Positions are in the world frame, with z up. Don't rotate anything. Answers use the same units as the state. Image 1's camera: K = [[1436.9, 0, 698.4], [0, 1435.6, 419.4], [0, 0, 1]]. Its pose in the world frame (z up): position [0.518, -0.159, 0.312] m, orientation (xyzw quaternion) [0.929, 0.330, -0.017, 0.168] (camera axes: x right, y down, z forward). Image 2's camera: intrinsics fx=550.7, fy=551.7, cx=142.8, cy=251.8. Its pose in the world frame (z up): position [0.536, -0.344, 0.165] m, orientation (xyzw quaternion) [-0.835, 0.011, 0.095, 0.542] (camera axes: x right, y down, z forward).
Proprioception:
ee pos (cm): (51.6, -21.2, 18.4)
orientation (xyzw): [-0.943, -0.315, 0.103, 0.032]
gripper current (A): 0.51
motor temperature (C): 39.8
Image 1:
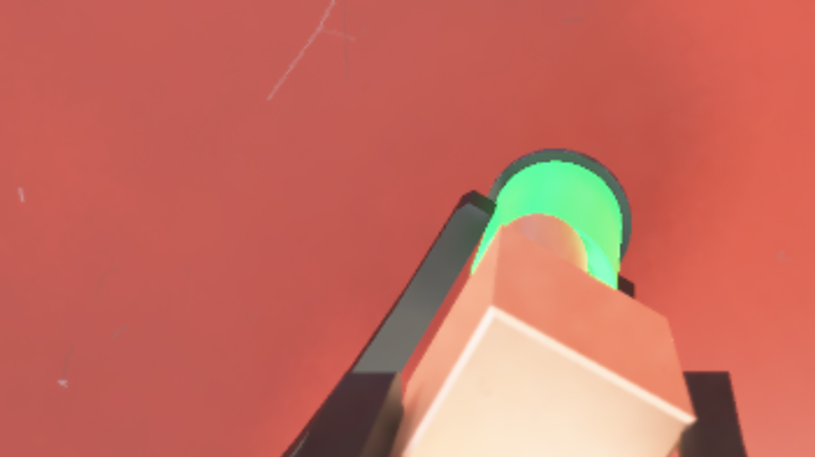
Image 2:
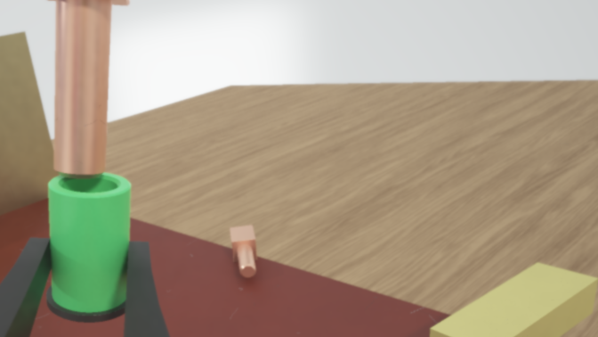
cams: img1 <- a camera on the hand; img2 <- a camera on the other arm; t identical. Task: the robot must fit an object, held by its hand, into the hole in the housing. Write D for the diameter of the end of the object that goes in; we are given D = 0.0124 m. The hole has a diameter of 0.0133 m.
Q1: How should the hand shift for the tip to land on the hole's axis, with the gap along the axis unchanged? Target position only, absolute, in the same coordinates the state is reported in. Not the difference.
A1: (51.9, -21.6, 18.3)

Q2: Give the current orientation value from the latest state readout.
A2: [-0.943, -0.315, 0.103, 0.032]
